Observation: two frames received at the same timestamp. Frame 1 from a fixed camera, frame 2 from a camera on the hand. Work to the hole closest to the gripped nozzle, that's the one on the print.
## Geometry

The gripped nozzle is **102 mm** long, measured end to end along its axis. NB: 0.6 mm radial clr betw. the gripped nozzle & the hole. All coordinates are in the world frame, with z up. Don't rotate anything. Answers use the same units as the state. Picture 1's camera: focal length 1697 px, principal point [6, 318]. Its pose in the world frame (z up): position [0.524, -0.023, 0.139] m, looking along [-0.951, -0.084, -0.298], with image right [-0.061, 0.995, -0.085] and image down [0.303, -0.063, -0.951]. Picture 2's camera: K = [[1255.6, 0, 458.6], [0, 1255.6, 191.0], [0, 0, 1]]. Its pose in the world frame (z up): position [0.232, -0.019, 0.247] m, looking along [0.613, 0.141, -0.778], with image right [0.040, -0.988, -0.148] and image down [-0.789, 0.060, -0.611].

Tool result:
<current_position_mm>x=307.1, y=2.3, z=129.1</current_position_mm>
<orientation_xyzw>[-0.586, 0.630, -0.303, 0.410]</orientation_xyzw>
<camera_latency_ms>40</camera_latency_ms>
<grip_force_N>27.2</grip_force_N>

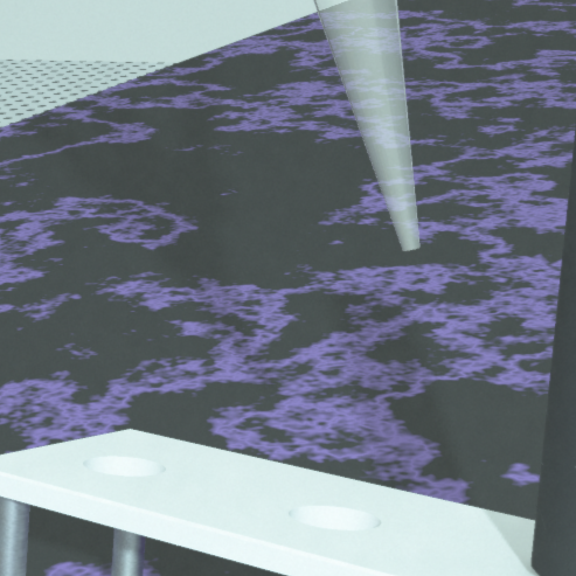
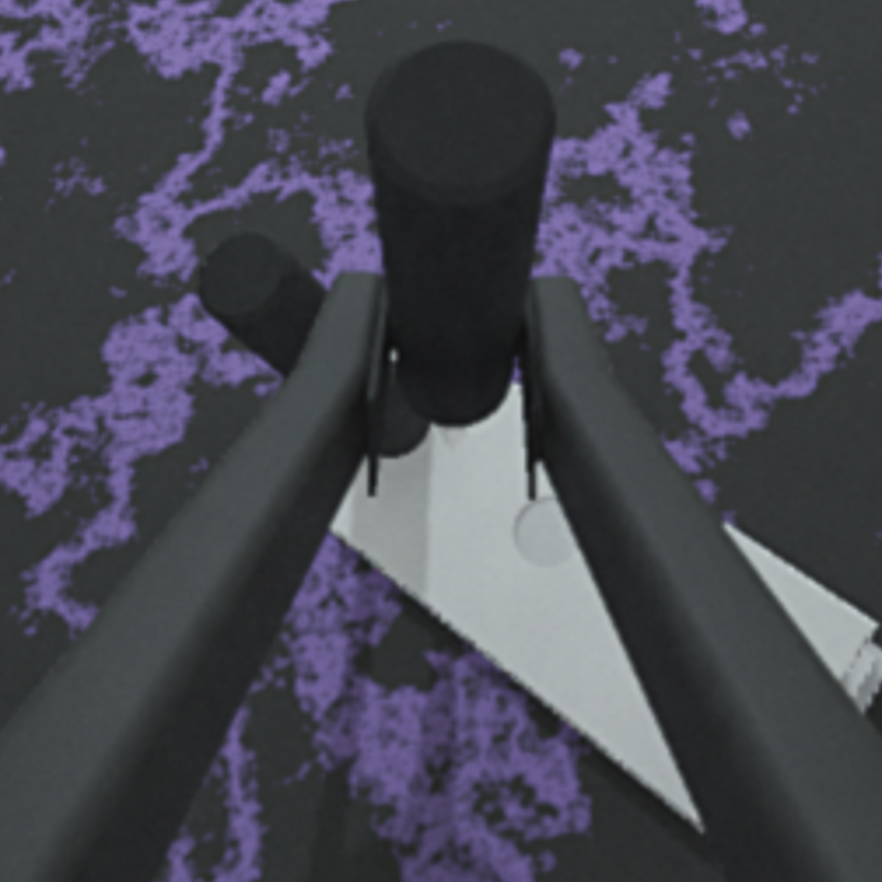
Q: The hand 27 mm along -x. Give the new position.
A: x=280.1, y=2.3, z=129.1
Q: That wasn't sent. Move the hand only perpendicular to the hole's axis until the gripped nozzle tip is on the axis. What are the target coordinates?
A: x=302.1, y=-3.6, z=129.0
